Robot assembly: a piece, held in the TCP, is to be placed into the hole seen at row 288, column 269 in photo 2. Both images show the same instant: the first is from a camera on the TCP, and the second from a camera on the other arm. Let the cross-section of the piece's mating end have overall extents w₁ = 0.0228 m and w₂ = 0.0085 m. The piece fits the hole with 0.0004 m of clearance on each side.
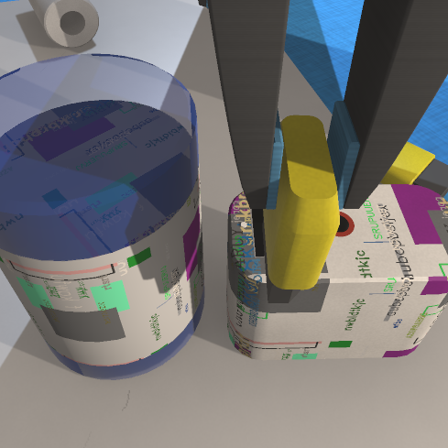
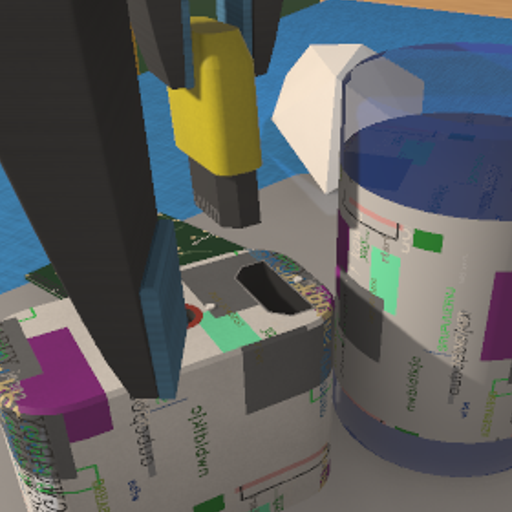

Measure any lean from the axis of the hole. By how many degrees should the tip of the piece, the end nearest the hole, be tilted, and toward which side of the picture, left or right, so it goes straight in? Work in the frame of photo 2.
3° to the left

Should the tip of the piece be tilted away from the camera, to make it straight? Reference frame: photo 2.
Yes

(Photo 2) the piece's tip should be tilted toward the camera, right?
no

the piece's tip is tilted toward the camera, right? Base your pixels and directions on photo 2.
yes

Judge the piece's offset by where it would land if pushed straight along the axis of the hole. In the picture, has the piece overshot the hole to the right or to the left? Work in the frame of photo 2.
It has overshot to the left.

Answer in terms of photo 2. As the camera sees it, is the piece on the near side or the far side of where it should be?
the far side
